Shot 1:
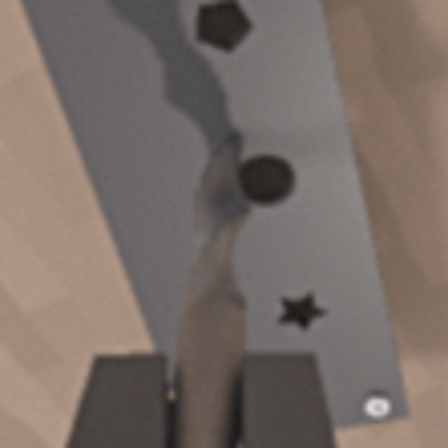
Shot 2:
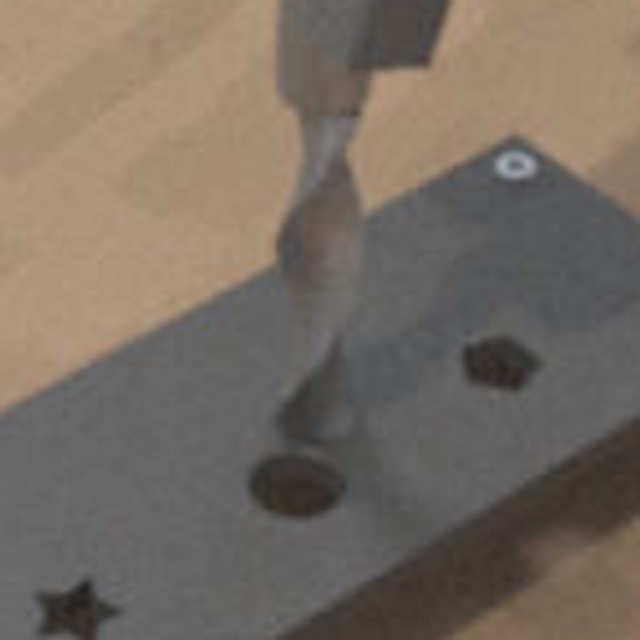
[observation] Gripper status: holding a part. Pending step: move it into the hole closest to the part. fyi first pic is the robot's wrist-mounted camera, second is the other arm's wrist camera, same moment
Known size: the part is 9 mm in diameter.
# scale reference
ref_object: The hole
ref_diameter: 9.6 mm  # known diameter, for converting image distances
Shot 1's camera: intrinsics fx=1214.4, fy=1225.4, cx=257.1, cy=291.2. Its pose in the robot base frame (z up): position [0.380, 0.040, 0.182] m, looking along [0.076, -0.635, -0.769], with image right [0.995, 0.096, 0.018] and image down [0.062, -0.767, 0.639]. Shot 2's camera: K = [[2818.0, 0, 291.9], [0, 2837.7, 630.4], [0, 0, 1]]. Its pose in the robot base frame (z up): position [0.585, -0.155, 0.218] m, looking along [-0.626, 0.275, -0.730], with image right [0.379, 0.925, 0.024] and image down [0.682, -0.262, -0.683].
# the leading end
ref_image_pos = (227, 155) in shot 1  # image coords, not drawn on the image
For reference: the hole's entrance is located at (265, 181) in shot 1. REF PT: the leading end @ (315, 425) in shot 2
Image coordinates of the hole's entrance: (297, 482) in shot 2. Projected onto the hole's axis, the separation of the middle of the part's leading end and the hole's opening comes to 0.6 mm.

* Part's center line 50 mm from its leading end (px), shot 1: (209, 369)
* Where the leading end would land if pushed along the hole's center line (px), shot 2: (314, 429)
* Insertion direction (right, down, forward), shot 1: [-0.02, -0.64, 0.77]

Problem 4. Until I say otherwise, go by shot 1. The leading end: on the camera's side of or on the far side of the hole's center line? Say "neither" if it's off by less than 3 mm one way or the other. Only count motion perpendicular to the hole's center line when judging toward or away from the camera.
Camera's side
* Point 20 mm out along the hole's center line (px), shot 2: (302, 332)
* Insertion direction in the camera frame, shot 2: [-0.02, 0.68, 0.73]
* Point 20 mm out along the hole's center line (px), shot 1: (268, 257)
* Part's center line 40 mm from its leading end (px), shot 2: (323, 97)

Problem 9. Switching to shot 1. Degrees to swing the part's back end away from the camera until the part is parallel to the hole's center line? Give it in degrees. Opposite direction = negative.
1

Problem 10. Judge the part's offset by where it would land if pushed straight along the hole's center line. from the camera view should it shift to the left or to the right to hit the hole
to the right

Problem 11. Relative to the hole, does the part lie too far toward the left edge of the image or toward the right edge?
It lies too far toward the left edge.

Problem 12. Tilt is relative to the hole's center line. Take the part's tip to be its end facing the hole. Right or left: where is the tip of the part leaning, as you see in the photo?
right
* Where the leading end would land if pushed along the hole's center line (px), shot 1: (227, 153)
